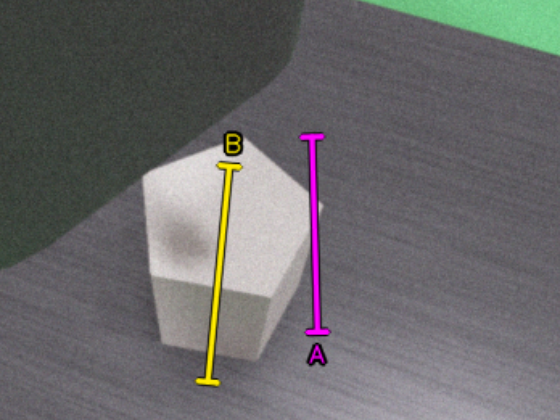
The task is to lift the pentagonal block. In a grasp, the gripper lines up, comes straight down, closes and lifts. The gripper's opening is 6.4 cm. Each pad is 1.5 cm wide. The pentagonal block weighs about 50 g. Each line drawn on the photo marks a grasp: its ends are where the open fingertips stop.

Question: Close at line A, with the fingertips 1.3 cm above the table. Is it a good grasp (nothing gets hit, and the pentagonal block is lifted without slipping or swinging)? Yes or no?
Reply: No
